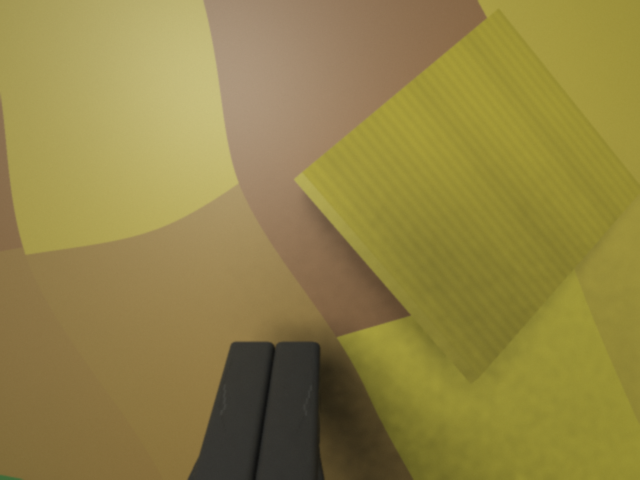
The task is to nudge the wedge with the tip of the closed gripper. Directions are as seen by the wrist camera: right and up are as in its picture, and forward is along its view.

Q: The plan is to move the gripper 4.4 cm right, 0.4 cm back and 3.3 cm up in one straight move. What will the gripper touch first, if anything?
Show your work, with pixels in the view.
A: Path of the gripper's tip: [277, 363] to [508, 192]
Height above the table: 1.7 cm to 1.7 cm
After 1.8 cm, a finger hits the wedge at [391, 290].
Answer: The wedge

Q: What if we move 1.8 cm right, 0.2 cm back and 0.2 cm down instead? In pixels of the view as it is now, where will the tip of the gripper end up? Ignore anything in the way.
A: [367, 374]

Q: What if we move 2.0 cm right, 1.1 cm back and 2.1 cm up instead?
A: [385, 257]
